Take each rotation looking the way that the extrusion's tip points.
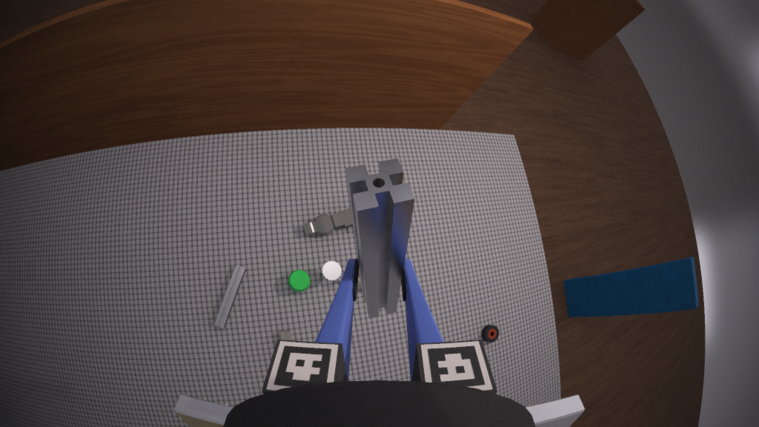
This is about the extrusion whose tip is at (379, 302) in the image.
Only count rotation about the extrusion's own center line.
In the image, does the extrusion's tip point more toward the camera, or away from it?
away
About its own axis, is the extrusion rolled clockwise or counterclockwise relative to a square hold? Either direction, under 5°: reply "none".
counterclockwise
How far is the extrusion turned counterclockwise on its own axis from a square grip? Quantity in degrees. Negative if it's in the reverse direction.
15
